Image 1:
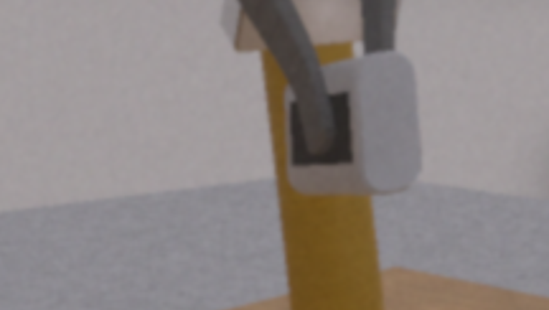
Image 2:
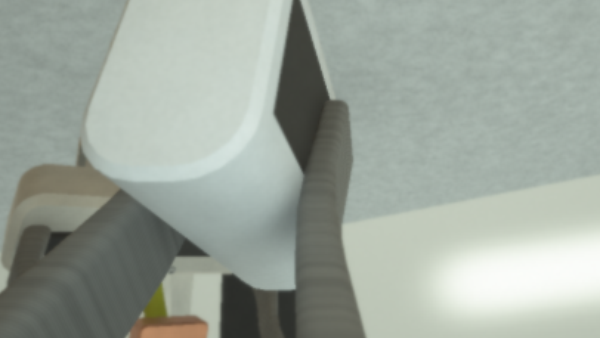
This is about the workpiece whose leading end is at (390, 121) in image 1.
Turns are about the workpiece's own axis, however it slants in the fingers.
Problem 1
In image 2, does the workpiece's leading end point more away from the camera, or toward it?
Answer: Away
